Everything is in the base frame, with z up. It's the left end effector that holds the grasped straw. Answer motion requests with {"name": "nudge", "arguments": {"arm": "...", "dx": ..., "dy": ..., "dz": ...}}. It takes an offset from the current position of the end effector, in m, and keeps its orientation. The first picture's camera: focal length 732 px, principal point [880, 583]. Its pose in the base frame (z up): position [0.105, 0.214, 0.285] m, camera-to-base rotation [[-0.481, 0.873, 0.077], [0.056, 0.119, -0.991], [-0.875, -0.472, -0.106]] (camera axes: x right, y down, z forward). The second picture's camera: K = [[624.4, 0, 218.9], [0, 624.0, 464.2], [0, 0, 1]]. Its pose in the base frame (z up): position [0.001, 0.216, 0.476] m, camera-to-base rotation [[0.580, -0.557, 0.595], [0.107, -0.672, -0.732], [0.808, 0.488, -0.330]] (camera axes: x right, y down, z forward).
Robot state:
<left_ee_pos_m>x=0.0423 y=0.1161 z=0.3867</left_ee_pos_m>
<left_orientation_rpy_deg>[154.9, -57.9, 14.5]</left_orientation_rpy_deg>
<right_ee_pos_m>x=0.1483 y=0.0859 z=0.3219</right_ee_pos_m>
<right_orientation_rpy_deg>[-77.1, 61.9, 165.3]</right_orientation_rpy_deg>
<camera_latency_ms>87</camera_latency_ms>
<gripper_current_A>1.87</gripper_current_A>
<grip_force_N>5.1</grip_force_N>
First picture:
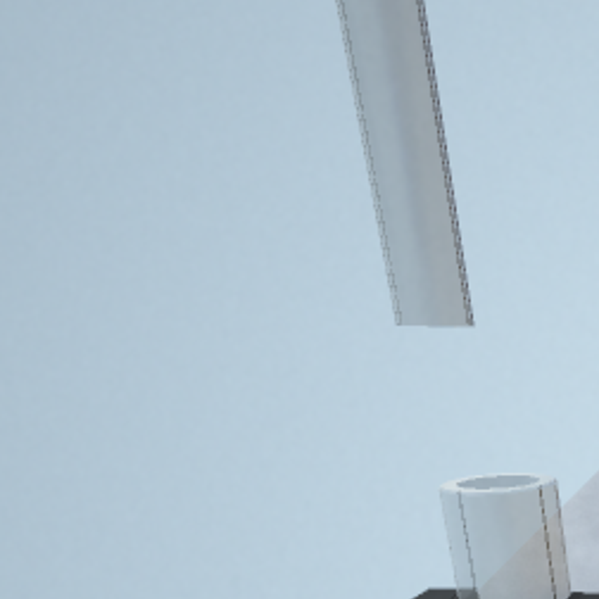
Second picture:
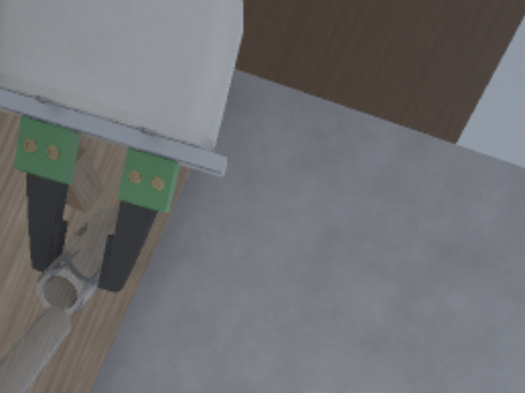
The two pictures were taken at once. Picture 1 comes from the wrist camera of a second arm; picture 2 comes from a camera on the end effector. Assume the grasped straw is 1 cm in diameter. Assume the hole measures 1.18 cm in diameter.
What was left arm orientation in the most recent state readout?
[154.9, -57.9, 14.5]
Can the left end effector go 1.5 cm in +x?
{"name": "nudge", "arguments": {"arm": "left", "dx": 0.0150, "dy": 0.0000, "dz": 0.0000}}
